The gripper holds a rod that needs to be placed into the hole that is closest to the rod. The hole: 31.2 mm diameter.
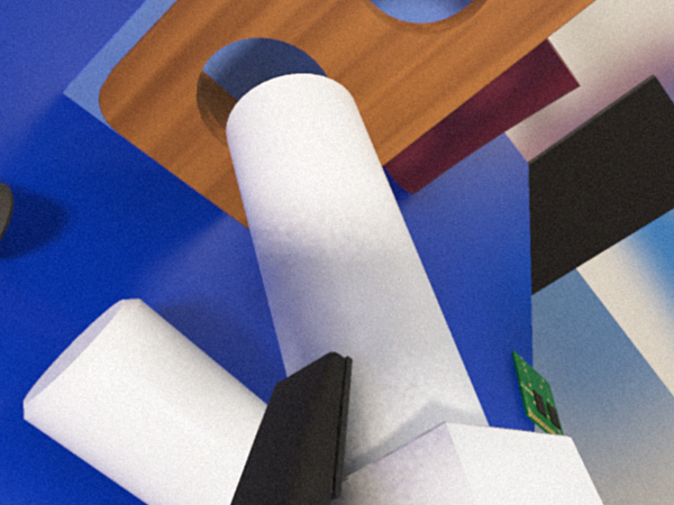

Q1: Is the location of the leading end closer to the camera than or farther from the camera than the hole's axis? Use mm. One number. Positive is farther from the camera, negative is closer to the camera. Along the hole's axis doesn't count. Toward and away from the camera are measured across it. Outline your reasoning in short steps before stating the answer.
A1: Leading end at (291, 120), hole at (266, 104)
Gap along the axis ≈ 9.8 mm
Pushed straight in, it lands at (293, 99)
Its miss has a component of 8.9 px closer to the camera
Scale that way ≈ 3.94 px/mm
Offset = 8.9 / 3.94 = 2.3 mm
Answer: -2.3

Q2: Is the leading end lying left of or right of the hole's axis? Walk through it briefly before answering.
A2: Leading end at (291, 120), hole at (266, 104)
Gap along the axis ≈ 9.8 mm
Pushed straight in, it lands at (293, 99)
Its miss has a component of 26.2 px right
Scale that way ≈ 4.48 px/mm
Offset = 26.2 / 4.48 = 5.8 mm
Answer: Right

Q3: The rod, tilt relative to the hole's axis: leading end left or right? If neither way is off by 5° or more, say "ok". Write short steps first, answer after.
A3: Leading end at (291, 120)
50 mm back along its center line: (356, 314)
If it were straight, that would be at (275, 273)
The difference has a component of 90.2 px right
At about 5.95 px/mm, that's 90.2 / 5.95 = 15.2 mm
Its back end leans asin(15.2 / 50) = 18° that way, so its leading end points left
Answer: Left

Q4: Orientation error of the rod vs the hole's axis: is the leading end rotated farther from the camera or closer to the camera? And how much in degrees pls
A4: 13° closer

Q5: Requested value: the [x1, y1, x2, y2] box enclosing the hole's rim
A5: [196, 37, 334, 161]

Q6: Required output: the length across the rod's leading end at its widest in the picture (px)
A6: 113

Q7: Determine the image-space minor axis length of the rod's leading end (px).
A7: 82

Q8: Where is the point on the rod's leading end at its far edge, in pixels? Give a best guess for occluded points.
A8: (281, 160)

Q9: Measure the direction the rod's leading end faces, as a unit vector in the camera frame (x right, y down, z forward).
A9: [-0.32, -0.80, 0.51]

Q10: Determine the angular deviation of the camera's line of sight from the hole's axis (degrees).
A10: 28
